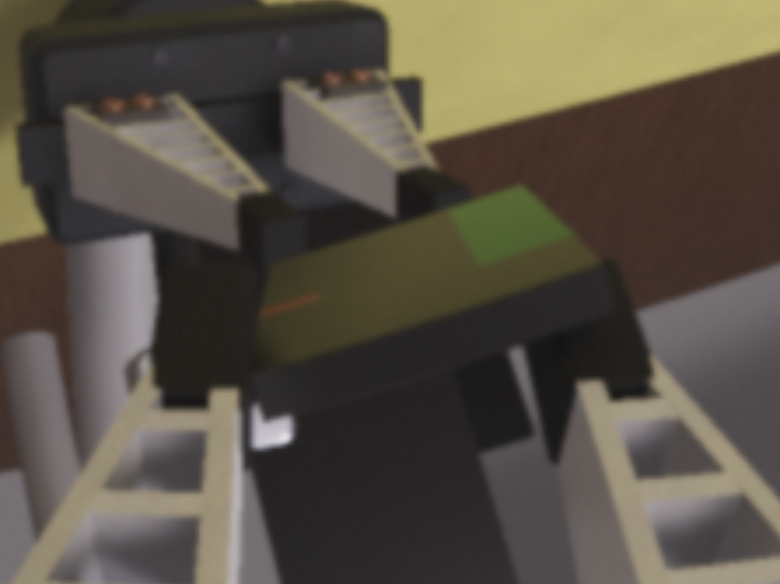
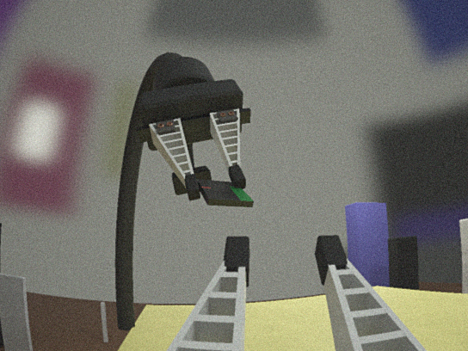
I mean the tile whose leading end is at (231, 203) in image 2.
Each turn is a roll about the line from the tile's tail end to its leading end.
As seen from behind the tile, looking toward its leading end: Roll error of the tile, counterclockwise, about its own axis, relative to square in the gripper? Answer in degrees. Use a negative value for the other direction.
18.0

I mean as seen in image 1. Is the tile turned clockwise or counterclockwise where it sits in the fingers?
counterclockwise
